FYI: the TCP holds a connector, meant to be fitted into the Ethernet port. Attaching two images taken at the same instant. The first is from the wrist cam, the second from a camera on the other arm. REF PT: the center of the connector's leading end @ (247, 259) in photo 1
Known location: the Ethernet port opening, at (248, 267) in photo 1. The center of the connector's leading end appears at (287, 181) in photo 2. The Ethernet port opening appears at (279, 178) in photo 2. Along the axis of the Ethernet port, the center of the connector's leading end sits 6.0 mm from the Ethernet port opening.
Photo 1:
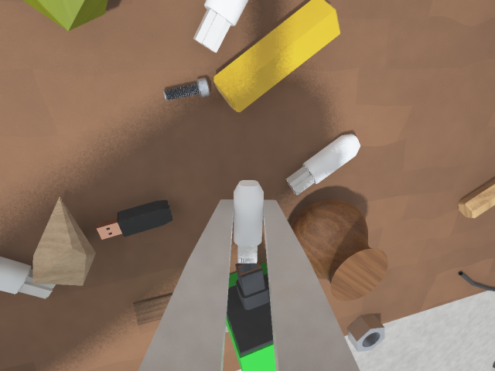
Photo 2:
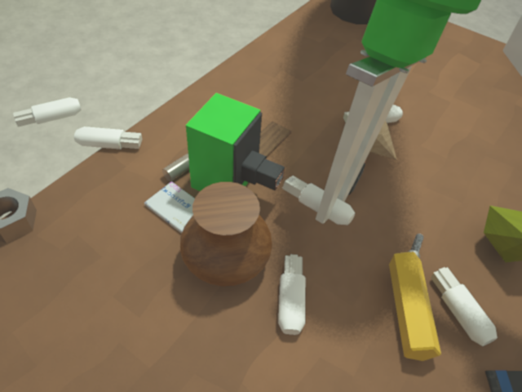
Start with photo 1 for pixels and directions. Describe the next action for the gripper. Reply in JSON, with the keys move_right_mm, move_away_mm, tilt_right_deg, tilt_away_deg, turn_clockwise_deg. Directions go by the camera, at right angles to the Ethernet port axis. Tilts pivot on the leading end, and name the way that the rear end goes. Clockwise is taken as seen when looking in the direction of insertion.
{"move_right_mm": 0.0, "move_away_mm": 0.1, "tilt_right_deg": -9, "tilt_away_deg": -2, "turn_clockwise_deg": -18}
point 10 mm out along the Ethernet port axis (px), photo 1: (246, 255)
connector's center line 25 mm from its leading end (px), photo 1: (248, 226)
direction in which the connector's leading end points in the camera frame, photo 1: [-0.02, 0.88, 0.47]
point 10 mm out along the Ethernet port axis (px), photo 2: (292, 184)
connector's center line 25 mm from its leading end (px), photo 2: (316, 198)
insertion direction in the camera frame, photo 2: [-0.89, -0.39, 0.25]
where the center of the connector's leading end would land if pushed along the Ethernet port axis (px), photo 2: (279, 178)
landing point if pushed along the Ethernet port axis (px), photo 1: (248, 267)
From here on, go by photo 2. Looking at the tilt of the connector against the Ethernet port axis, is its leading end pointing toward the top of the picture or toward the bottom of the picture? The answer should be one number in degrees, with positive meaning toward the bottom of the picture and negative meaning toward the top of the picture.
-7.1
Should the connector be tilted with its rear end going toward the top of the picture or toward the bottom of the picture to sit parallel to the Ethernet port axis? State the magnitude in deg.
up, 7.1°
